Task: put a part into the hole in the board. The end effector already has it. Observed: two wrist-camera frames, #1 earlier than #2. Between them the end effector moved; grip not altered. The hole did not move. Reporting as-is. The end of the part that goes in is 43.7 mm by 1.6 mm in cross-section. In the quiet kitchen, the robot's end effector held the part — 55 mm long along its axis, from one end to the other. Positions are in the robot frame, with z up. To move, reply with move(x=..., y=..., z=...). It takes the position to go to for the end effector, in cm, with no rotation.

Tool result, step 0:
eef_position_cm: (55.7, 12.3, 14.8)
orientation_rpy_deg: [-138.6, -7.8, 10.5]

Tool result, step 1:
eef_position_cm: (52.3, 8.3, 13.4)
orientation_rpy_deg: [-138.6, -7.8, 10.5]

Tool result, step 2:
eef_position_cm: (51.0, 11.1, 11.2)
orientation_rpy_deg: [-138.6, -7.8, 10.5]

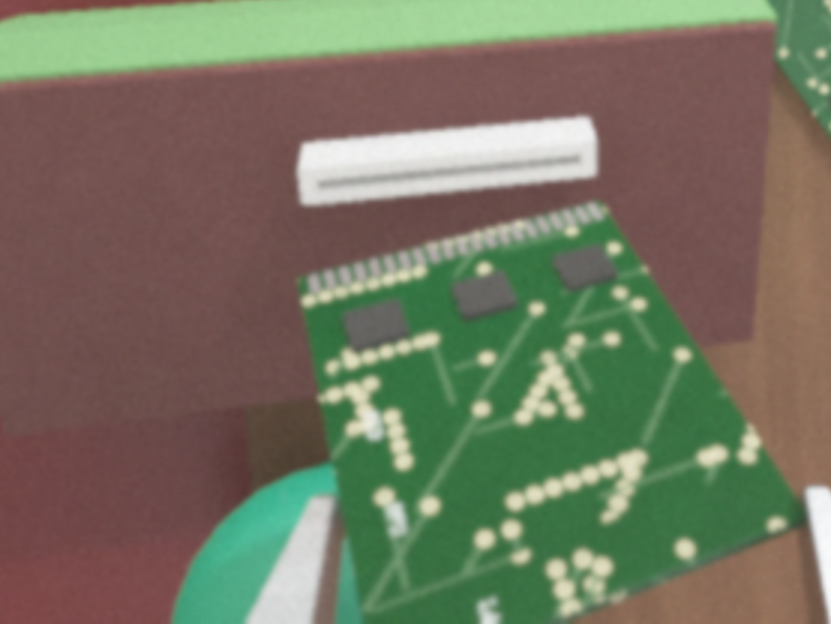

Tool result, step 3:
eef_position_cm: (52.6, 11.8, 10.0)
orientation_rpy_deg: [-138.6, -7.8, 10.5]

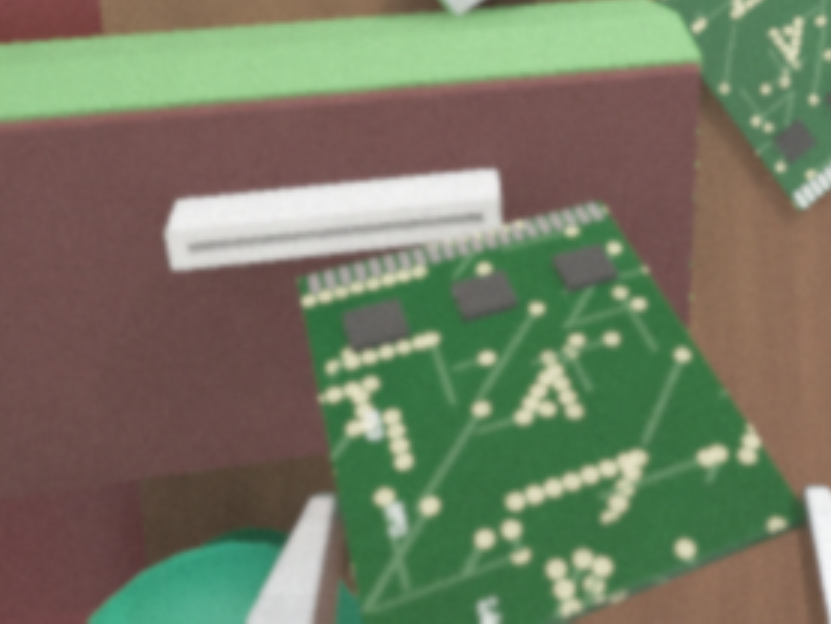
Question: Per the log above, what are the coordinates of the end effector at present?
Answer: (52.6, 11.8, 10.0)
